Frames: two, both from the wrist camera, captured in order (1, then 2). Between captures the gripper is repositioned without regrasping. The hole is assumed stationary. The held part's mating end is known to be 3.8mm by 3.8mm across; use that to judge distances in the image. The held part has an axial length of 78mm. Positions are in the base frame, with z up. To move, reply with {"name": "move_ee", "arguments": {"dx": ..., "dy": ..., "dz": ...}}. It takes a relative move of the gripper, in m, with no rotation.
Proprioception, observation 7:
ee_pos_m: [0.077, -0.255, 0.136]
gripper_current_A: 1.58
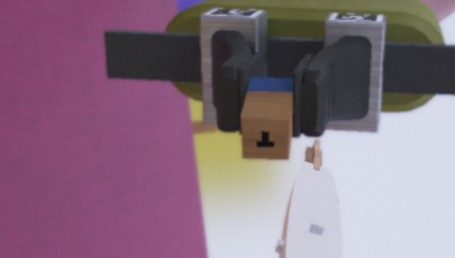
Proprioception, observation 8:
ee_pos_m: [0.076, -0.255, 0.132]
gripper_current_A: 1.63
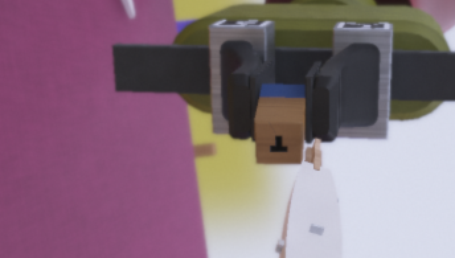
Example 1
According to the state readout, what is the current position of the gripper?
[0.076, -0.255, 0.132]
